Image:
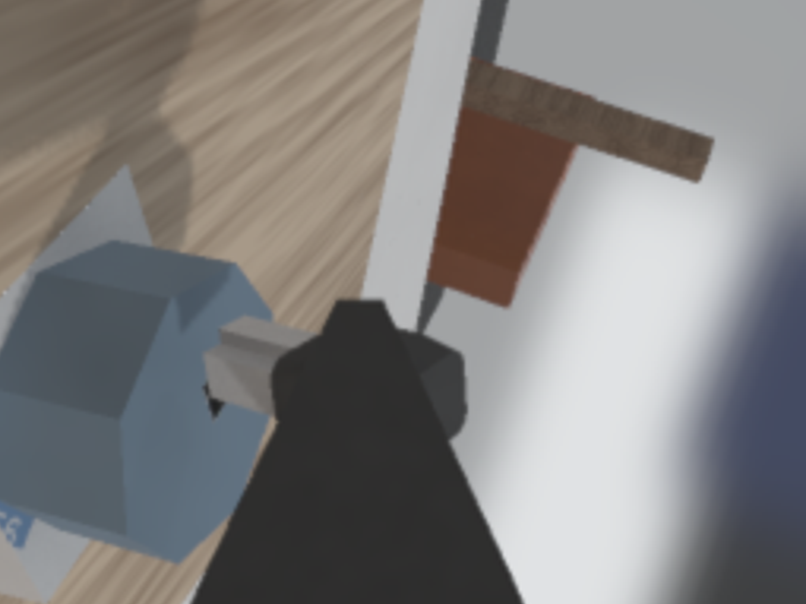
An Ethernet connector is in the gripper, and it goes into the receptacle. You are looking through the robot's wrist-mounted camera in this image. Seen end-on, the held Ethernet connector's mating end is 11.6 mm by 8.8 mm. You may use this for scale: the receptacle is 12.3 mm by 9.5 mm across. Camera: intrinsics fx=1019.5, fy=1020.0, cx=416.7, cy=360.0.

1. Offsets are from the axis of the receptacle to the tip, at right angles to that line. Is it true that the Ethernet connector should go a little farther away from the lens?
Yes

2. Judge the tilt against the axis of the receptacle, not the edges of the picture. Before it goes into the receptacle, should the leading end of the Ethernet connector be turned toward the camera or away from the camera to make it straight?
toward

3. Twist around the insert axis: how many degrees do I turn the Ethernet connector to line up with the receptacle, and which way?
16.7°, counterclockwise

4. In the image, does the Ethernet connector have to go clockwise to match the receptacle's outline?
No.

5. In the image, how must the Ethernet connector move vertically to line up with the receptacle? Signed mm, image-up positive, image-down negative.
-2.9 mm

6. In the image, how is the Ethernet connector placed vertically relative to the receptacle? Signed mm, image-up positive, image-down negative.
+2.9 mm

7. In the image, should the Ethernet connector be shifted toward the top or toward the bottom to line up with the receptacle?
Toward the bottom
